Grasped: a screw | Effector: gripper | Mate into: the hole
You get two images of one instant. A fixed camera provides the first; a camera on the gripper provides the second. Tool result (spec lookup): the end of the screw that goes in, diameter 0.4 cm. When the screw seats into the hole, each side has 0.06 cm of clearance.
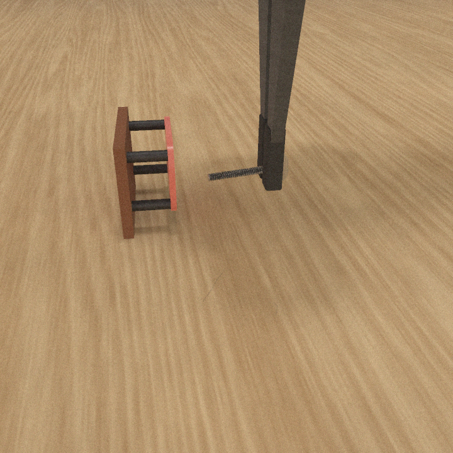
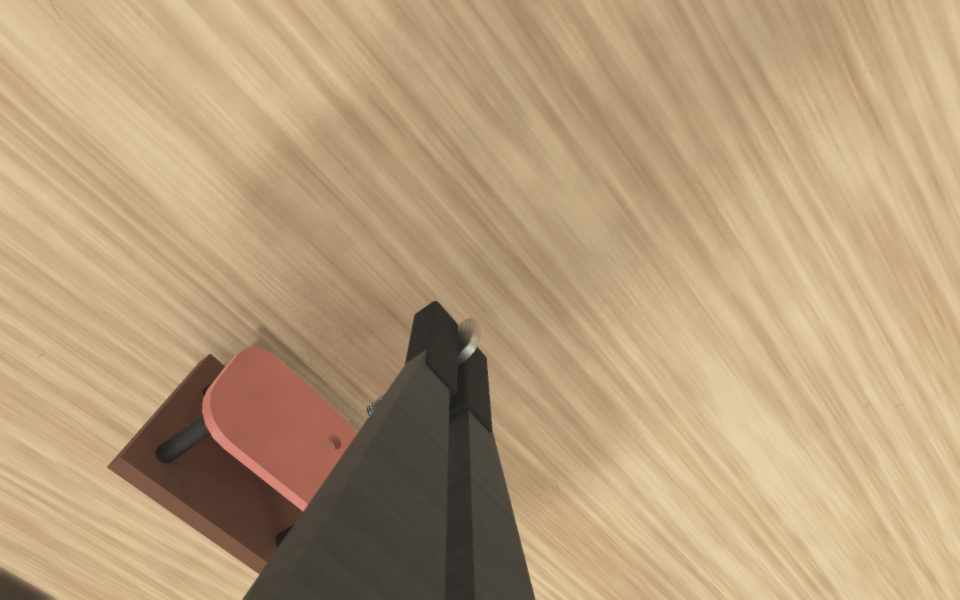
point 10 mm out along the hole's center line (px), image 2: (360, 424)
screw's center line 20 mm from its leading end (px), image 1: (247, 171)
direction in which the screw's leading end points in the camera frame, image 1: [-0.97, 0.16, -0.18]
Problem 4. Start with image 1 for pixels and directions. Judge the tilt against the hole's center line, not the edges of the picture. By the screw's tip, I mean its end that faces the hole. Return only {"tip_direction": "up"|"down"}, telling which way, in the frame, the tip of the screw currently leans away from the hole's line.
{"tip_direction": "down"}
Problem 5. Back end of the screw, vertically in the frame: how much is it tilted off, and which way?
5°, up
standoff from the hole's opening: 16.3 mm
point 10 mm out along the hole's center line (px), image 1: (195, 184)
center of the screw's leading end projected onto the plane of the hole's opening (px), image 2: (327, 441)
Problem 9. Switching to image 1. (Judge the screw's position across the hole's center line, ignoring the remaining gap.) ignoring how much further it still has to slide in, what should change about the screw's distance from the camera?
make it closer
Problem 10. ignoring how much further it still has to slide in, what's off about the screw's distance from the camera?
it's too far
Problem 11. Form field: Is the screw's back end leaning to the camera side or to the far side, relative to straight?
The back end leans 4° to the far side.
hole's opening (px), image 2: (335, 441)
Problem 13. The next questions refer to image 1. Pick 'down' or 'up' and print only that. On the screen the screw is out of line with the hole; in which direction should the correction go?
down
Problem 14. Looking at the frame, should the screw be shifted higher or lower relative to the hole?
Lower
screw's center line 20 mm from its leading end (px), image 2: (420, 373)
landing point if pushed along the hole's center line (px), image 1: (174, 179)
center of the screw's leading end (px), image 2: (370, 412)
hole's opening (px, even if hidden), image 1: (174, 185)
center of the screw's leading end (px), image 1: (208, 177)
